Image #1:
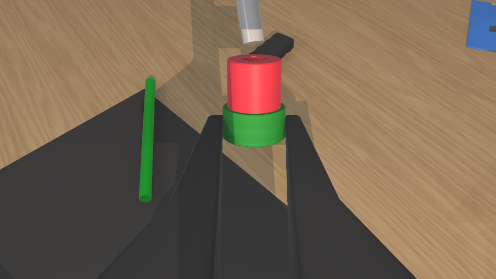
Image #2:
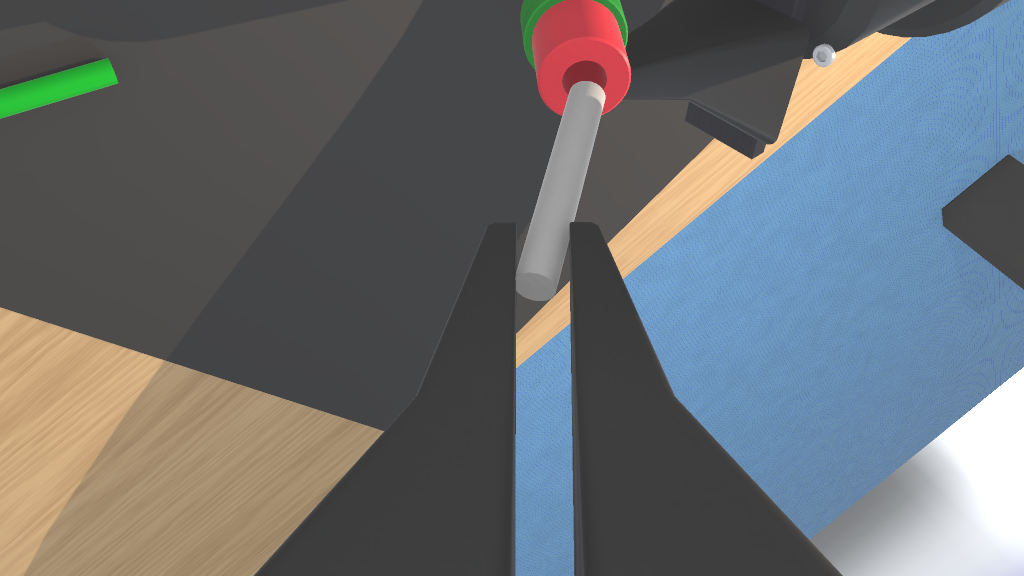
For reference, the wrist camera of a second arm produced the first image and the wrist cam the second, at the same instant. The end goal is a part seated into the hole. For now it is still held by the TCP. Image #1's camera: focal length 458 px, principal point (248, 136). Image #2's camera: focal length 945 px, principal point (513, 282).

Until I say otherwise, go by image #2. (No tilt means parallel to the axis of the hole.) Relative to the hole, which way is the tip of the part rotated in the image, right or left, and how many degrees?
Right, 17.5 degrees
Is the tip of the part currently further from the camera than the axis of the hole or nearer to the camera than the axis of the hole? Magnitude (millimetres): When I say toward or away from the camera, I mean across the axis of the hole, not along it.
Further, 0.1 mm
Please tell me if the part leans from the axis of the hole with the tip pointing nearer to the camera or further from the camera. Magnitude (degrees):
Nearer, 4.4 degrees
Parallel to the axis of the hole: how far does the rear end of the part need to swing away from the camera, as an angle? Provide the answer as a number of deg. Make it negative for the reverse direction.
-4.4
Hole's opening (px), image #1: (254, 58)
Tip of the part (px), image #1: (253, 42)
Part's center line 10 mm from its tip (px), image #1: (248, 7)
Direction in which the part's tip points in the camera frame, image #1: [0.16, 0.98, 0.07]
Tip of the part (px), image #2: (587, 95)
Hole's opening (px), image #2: (584, 80)
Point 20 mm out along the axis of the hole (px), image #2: (598, 147)
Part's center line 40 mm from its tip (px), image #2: (537, 276)
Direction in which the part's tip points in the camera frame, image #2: [0.22, -0.76, 0.62]
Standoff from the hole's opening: 4.6 mm
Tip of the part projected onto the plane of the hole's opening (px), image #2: (584, 81)
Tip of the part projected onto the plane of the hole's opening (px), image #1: (253, 58)
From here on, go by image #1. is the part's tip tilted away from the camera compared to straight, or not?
no
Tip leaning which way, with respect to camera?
Toward the camera.
